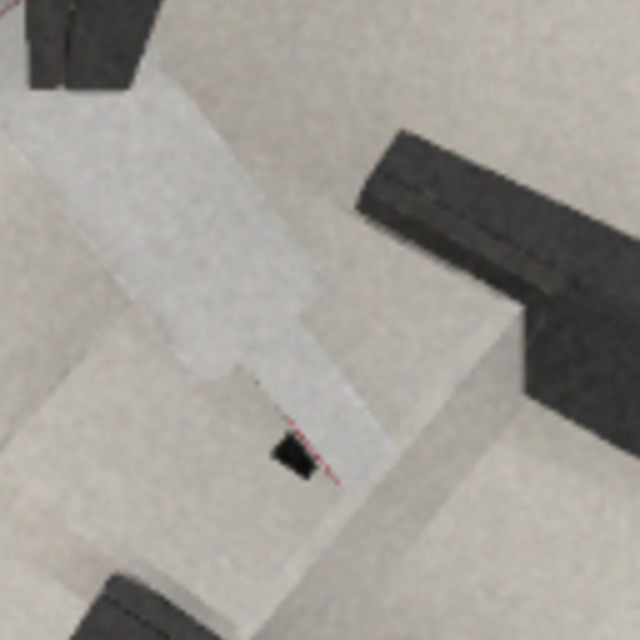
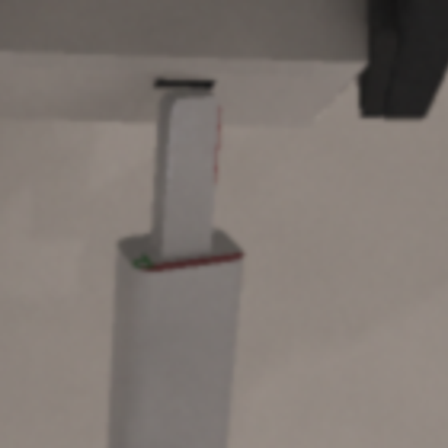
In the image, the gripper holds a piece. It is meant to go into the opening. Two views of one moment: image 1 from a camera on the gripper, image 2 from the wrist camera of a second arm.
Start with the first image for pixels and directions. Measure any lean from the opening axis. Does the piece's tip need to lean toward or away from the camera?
It needs to lean away from the camera.
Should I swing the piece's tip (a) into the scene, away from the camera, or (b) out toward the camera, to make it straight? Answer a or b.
a
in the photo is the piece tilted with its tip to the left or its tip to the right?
right
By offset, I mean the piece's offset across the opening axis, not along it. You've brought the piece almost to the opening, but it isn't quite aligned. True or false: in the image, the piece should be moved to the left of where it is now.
True
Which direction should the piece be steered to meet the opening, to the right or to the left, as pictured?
It should be steered to the left.
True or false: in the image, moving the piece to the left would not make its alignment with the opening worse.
True
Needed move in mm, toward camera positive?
-3 mm
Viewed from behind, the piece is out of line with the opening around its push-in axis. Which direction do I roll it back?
Counterclockwise
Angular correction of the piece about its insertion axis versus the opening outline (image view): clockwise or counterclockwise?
counterclockwise
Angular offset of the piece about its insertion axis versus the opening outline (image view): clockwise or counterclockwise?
clockwise
